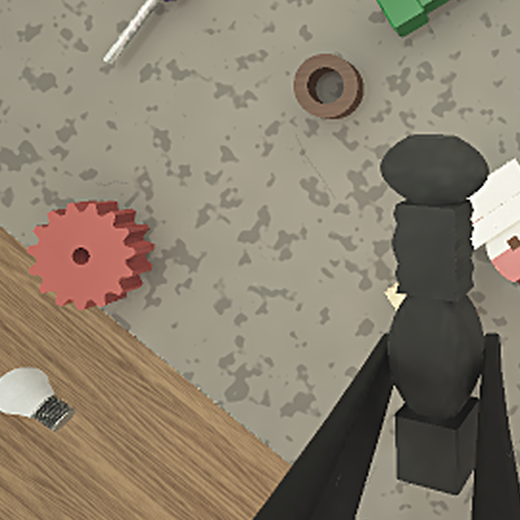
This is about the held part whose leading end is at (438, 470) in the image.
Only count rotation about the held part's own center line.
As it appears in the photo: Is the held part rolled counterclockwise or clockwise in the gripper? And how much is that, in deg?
20° clockwise
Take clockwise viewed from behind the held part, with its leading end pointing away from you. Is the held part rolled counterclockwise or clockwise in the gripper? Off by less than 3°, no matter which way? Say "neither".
clockwise
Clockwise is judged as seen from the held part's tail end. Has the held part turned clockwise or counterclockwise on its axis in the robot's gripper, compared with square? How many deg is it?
20° clockwise
